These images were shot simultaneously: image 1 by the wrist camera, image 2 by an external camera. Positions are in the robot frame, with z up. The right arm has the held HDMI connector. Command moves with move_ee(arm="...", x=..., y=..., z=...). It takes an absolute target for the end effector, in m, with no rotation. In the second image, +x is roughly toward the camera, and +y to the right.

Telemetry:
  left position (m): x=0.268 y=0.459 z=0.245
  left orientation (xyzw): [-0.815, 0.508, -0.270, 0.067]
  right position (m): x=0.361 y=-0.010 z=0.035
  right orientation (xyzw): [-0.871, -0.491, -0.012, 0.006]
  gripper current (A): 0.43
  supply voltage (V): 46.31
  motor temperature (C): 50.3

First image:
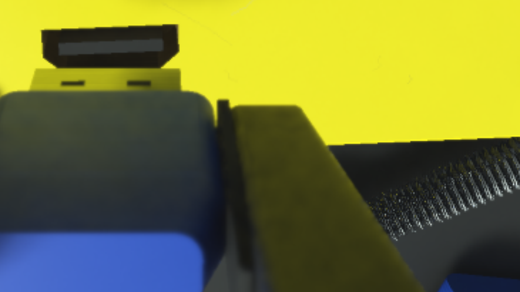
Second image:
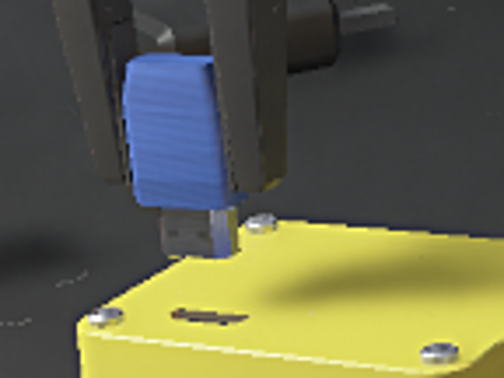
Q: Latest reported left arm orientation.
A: [-0.815, 0.508, -0.270, 0.067]

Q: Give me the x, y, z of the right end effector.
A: x=0.361 y=-0.010 z=0.035
